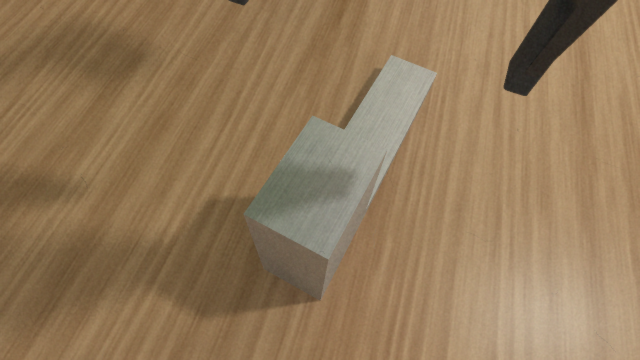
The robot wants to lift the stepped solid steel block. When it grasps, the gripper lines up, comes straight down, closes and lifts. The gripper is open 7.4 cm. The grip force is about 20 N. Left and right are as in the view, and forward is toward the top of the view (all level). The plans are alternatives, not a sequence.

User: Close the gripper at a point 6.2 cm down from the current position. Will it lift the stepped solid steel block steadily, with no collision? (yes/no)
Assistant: yes

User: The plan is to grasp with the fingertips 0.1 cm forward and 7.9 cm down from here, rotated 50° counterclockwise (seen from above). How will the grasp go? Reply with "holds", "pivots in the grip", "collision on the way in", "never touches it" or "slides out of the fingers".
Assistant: collision on the way in

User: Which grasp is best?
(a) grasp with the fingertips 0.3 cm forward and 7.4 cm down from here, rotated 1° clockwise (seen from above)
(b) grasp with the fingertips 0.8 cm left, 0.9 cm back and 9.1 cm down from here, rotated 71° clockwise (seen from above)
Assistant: (a)

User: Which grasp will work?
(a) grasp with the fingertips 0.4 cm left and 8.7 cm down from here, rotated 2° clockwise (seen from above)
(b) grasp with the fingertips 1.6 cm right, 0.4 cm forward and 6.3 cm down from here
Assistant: (a)

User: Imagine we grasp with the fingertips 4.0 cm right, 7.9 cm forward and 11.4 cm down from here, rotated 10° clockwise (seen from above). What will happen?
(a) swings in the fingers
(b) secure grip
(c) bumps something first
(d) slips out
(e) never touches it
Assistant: a

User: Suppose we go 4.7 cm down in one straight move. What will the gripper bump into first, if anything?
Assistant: Nothing

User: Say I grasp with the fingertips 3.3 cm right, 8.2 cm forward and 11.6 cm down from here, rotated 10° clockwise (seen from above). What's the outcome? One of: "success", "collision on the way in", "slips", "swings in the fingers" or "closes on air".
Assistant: swings in the fingers
